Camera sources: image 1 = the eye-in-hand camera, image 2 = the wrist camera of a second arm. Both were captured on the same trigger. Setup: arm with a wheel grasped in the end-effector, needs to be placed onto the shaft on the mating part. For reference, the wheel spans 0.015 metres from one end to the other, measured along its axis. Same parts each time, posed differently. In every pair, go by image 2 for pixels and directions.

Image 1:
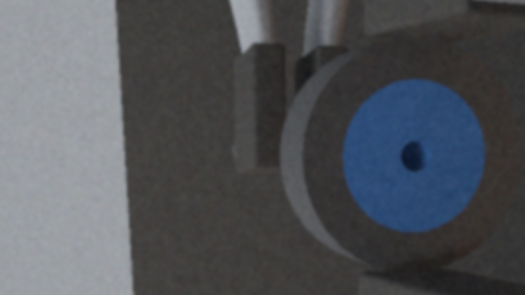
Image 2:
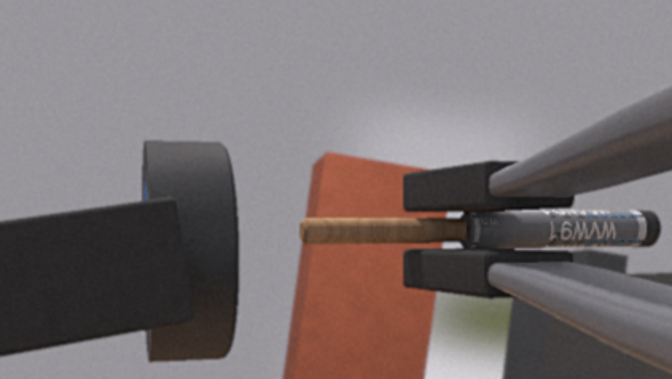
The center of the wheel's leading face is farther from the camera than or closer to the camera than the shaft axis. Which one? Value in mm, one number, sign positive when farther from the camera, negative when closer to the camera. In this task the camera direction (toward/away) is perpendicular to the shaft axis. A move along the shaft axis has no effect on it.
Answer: -0.5

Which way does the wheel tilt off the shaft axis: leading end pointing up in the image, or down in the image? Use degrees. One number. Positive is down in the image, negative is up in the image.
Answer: 0

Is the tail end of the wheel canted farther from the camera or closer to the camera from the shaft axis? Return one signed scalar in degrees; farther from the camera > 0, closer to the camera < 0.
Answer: 0

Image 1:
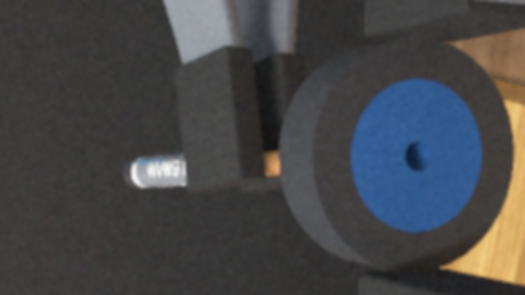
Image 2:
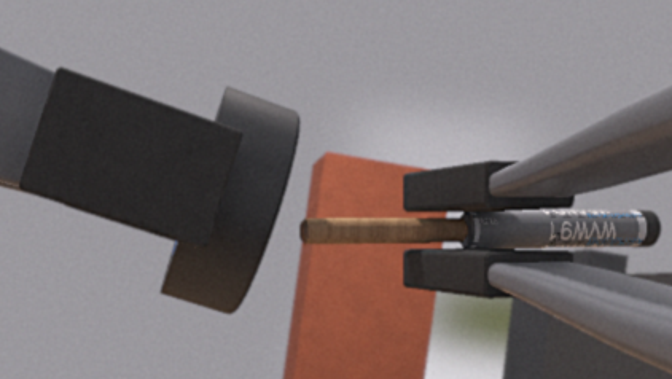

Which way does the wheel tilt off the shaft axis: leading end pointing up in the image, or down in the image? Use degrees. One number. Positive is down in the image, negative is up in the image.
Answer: 19

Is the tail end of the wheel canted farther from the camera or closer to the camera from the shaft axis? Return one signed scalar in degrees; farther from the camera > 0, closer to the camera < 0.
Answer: 4

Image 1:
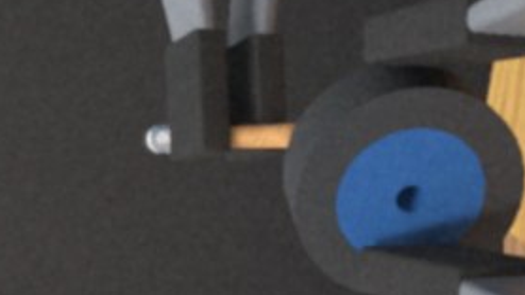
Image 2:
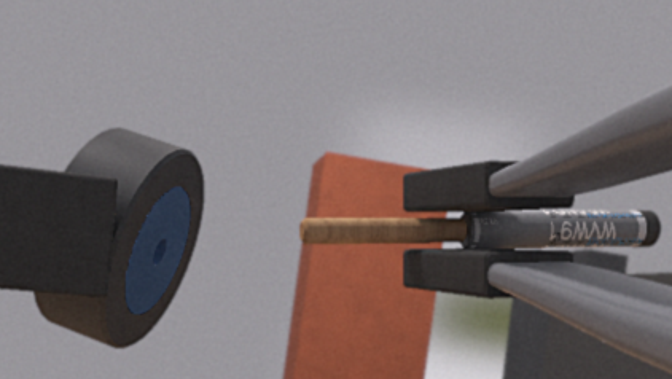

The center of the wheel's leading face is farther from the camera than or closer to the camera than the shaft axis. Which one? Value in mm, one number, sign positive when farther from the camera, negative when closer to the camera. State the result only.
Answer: 6.1

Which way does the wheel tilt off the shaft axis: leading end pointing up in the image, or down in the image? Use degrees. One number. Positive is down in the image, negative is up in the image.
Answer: 19

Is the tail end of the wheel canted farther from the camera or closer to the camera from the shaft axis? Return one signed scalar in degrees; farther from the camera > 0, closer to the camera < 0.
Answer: 26
